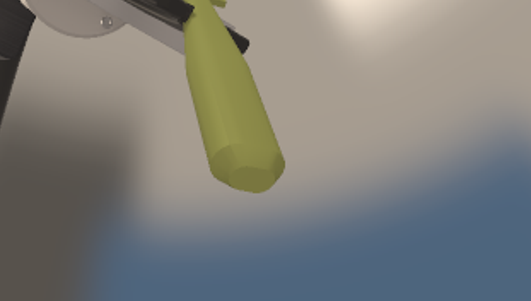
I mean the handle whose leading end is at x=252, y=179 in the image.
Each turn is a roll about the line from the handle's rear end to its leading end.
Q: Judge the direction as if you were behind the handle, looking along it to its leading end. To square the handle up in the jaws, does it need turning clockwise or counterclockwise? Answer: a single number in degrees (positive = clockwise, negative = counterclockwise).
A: -15.7

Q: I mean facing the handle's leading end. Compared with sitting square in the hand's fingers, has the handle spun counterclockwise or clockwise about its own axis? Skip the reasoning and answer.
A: Counterclockwise

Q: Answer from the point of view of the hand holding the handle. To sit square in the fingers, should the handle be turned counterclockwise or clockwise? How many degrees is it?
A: Counterclockwise, 15.7°

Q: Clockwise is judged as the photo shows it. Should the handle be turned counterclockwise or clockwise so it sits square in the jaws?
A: Clockwise
